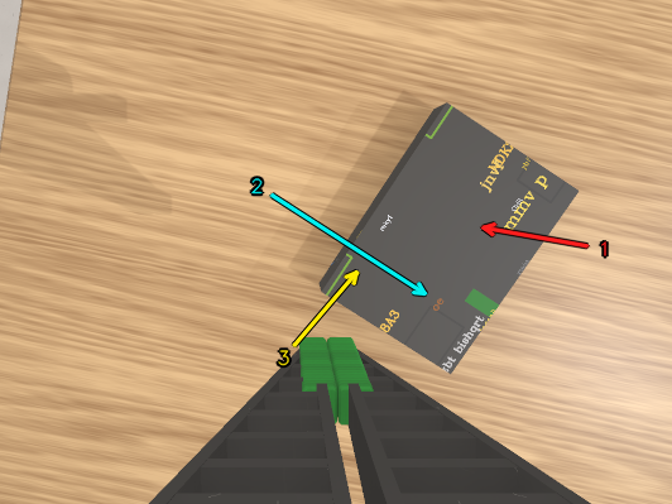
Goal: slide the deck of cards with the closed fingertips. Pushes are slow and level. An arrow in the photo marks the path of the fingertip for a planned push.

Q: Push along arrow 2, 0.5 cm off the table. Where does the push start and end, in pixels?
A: From (272, 195) to (424, 293)

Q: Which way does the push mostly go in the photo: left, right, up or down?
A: right

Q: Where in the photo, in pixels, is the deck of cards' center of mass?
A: (442, 239)

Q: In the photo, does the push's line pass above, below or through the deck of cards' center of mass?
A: Below it

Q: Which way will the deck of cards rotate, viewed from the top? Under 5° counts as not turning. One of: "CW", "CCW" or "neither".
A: CCW
